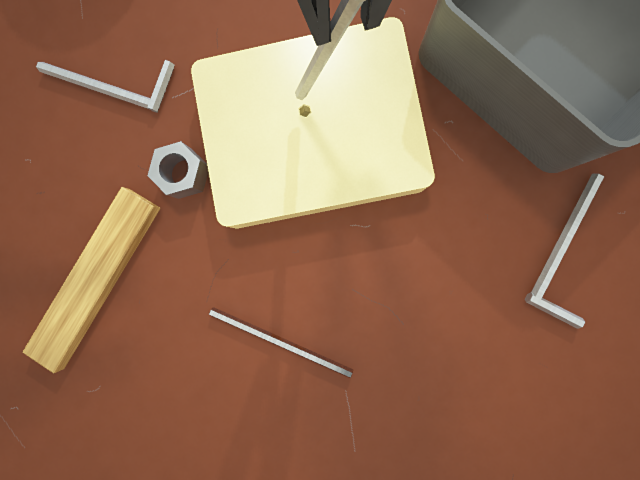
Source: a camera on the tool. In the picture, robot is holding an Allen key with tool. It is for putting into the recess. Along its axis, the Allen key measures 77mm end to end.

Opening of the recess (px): (304, 110)
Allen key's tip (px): (300, 94)
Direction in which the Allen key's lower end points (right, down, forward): [-0.30, 0.00, 0.95]
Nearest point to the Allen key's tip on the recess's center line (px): (302, 103)
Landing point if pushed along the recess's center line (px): (302, 102)
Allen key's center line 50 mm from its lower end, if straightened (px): (282, 24)
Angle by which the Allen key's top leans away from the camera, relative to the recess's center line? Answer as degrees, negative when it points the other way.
-8
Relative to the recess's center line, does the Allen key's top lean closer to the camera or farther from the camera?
Closer
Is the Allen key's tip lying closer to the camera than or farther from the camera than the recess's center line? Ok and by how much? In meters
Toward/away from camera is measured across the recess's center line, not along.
Farther, 0.0045 m
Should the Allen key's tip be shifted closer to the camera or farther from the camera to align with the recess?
Closer
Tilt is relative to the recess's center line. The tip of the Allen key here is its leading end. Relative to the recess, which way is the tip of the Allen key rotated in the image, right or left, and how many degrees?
Left, 19 degrees
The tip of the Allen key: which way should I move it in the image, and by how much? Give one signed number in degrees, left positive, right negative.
-19°
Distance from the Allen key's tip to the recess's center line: 0.0045 m
